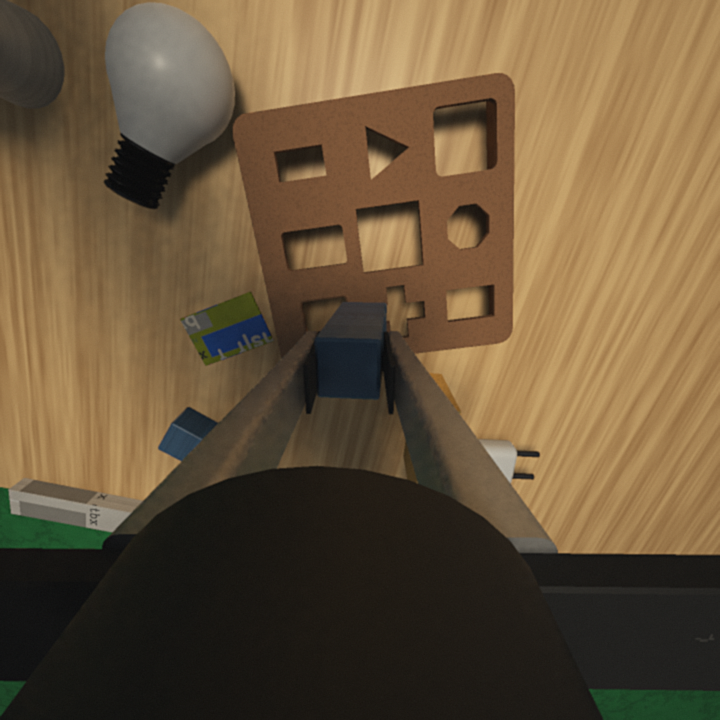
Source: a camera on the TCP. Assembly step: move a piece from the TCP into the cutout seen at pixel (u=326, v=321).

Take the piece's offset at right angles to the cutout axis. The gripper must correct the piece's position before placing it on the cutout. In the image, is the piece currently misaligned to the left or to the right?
To the right
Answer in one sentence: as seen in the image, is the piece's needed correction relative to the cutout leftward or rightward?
Its needed correction is leftward.
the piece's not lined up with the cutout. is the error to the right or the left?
to the right
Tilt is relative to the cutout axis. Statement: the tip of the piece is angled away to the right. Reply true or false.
true
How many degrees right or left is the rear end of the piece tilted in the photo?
5.2° left.
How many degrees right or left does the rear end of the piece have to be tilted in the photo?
5.2° right.
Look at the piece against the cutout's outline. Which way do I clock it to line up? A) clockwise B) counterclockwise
B
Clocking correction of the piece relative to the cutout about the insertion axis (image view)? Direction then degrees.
CCW 7.5 deg
